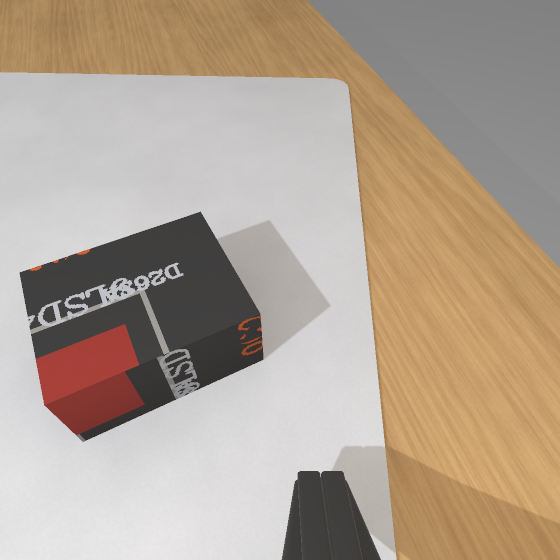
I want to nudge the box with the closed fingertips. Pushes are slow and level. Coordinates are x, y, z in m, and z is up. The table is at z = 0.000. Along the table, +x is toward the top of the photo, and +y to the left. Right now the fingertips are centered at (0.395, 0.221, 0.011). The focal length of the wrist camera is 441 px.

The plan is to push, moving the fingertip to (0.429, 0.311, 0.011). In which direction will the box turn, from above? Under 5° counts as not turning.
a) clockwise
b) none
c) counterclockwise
a

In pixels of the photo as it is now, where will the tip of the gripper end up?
(22, 373)

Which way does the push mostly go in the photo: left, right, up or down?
left

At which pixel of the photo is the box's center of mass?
(146, 317)

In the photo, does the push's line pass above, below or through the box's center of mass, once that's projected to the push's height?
Below it
